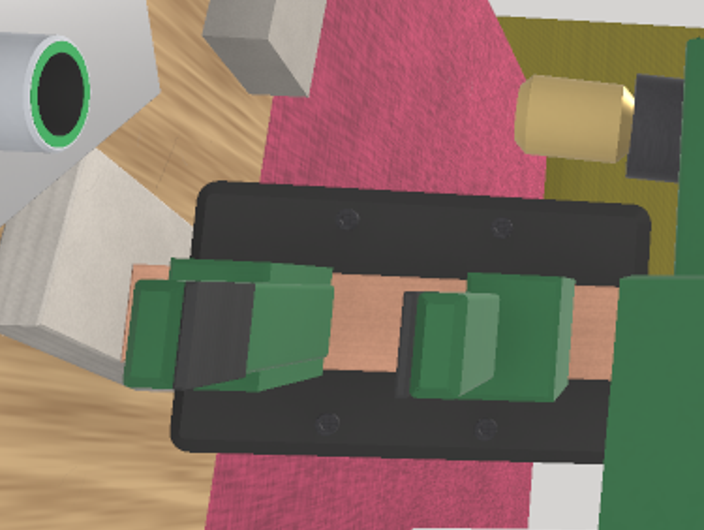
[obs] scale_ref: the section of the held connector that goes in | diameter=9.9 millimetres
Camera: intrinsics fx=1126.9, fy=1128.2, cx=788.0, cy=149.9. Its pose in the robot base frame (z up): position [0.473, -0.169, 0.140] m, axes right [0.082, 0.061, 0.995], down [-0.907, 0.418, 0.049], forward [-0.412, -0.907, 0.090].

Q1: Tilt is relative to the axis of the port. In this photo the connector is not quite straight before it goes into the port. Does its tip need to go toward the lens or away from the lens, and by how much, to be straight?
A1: Away from the lens, 4°

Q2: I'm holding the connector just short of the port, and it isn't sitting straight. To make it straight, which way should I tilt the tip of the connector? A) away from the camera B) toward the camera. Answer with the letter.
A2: A

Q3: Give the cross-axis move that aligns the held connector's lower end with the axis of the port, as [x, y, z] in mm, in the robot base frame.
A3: [-0.8, -0.4, 0.0]

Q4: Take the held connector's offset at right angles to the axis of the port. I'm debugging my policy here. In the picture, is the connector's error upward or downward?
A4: Upward

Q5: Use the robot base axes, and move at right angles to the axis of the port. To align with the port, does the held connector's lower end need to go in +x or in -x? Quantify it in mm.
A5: -x, 0.8 mm

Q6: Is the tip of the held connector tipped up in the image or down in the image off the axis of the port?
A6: up

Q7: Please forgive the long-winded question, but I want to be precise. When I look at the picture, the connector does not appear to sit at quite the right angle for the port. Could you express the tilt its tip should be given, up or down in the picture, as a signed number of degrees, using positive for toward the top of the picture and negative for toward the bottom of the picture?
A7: -3°

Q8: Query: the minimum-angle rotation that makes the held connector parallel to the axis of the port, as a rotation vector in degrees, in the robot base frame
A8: [-2, 5, 0]

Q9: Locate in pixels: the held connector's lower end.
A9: (517, 113)

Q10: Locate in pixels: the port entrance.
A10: (61, 94)

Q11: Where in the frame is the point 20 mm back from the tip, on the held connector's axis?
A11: (678, 130)

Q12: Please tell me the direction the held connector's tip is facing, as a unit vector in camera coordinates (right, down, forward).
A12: [-0.98, -0.11, -0.16]

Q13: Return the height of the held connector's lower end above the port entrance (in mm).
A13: 54.0 mm

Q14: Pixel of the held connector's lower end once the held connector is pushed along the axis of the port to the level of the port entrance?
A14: (58, 89)

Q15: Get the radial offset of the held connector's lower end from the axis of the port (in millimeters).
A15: 0.9 mm
